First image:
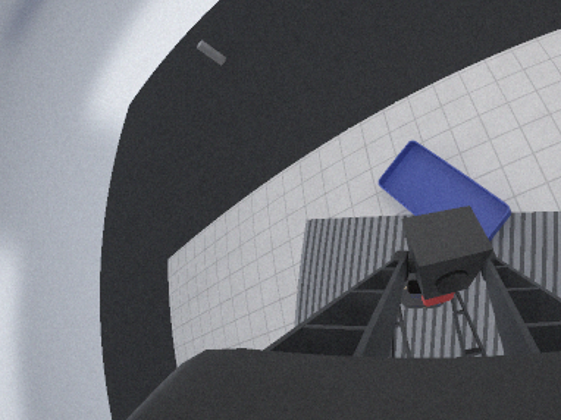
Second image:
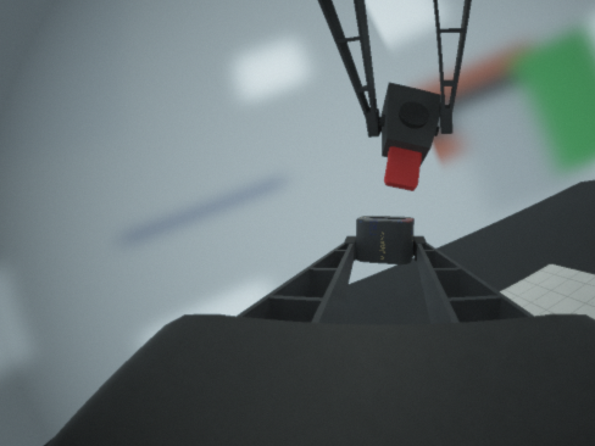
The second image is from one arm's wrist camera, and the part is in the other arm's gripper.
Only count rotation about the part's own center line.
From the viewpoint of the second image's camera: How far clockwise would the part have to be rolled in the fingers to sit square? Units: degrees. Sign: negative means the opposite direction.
-19
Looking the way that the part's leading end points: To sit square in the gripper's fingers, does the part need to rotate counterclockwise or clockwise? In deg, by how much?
clockwise, 19°
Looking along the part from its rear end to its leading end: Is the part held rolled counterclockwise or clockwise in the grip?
counterclockwise
